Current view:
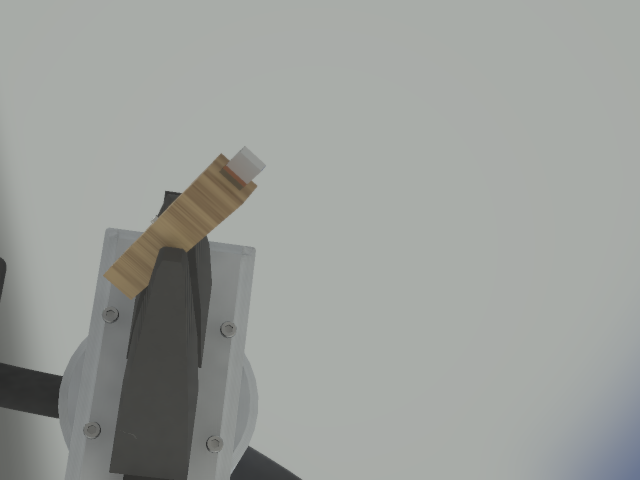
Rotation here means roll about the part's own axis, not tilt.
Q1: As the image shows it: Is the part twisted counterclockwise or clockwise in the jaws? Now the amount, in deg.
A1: 31° clockwise
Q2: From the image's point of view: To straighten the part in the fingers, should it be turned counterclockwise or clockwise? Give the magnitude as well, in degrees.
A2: 31° counterclockwise
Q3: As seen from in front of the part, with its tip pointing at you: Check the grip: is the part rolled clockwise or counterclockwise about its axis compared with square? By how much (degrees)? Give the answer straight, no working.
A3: 31° clockwise
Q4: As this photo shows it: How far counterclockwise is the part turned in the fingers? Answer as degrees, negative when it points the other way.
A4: -31
